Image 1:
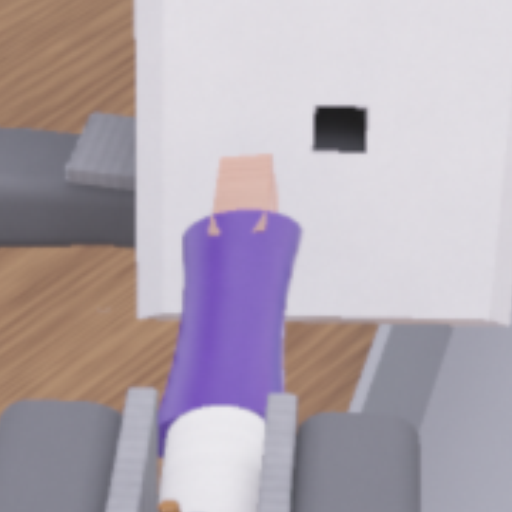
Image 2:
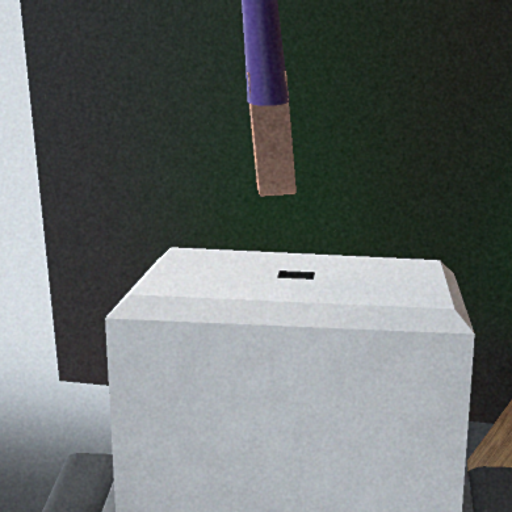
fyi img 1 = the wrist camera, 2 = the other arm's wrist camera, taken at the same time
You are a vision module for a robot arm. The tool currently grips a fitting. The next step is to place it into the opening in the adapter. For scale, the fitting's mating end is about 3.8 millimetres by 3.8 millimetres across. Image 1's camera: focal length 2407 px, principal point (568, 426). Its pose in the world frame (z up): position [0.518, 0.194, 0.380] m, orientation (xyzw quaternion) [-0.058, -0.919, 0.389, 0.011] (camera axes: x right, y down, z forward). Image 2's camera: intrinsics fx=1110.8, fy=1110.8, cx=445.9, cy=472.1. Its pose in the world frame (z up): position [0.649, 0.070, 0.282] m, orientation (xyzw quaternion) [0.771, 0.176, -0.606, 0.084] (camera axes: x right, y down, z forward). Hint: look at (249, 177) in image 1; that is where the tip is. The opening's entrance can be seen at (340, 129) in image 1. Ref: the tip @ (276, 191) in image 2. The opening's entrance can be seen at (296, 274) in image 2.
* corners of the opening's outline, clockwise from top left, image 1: (313, 104), (369, 106), (366, 153), (311, 152)
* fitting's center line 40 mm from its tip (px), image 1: (213, 482)
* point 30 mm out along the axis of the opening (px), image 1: (357, 358)
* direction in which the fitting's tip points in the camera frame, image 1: [-0.06, -0.53, 0.85]
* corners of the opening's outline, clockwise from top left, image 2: (279, 270), (315, 272), (313, 279), (276, 277)
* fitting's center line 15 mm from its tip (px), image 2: (263, 40)
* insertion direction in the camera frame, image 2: [-0.06, 0.93, 0.37]
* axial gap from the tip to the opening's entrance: 10 mm
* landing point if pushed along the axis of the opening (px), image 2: (276, 287)
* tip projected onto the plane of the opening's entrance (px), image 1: (248, 106)
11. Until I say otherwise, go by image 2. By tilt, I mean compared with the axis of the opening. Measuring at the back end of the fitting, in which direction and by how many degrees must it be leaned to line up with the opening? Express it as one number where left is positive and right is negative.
-5°
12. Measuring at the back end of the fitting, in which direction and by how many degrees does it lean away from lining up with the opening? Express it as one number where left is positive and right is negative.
+5°
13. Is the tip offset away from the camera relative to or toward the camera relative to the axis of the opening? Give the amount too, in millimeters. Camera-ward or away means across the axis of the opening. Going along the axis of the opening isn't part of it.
toward, 7 mm
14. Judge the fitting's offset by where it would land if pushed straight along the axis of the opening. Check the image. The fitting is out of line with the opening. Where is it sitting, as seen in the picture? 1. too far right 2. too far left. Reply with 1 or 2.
2
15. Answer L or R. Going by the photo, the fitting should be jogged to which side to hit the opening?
R
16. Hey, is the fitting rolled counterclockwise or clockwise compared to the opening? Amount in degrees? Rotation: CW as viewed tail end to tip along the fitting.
counterclockwise, 9°
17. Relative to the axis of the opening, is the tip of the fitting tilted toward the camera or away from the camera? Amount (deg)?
away, 3°
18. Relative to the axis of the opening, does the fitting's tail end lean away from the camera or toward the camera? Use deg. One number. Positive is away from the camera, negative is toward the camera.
-3
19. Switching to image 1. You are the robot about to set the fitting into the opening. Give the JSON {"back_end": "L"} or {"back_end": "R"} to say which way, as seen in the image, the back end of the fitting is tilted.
{"back_end": "L"}
